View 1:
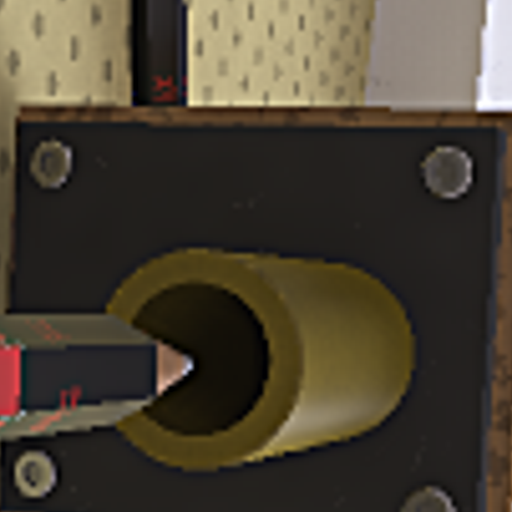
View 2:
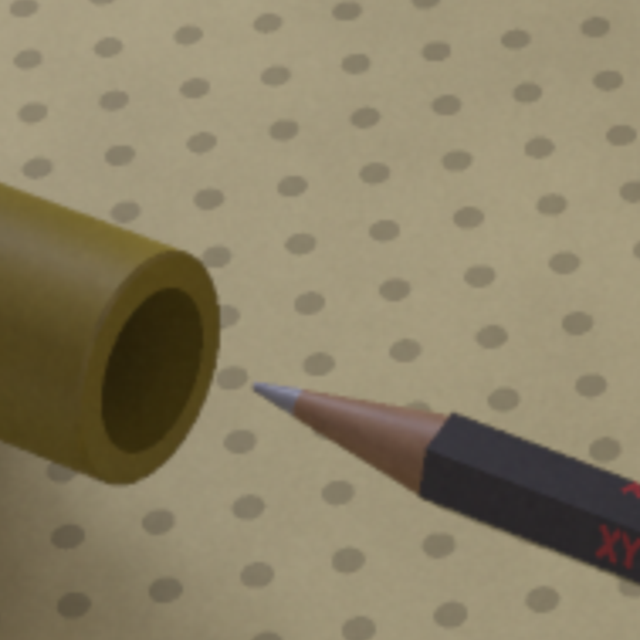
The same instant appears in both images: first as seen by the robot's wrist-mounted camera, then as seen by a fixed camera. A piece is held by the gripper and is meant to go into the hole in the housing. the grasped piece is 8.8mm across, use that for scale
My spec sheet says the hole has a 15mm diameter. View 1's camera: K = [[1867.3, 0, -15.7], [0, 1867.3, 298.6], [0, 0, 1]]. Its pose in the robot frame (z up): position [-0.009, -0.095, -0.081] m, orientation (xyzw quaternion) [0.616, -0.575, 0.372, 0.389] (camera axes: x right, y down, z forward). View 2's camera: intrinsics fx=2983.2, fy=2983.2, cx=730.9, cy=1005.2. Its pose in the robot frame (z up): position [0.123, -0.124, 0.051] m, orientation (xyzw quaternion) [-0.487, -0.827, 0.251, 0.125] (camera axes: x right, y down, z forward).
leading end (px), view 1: [189, 364]
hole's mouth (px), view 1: [195, 359]
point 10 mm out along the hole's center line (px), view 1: [160, 361]
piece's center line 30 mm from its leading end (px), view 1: [62, 372]
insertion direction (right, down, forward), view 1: [0.42, 0.01, 0.91]
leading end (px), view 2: [255, 386]
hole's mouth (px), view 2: [153, 371]
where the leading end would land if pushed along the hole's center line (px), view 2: [145, 344]
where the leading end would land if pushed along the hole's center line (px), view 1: [227, 361]
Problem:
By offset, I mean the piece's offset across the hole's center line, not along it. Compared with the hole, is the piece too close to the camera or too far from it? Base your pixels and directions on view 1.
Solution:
Too close
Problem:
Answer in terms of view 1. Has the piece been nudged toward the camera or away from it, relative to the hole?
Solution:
Toward it
